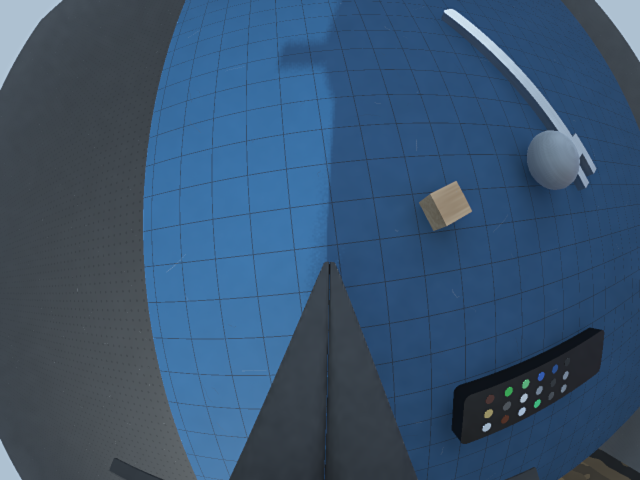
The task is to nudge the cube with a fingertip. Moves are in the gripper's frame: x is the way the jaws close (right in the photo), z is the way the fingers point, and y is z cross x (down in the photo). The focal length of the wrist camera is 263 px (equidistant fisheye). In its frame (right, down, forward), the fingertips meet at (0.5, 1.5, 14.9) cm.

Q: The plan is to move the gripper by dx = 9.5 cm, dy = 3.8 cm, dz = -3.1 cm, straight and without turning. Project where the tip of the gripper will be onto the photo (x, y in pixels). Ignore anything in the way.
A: (477, 342)

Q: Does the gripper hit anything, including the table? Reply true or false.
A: false
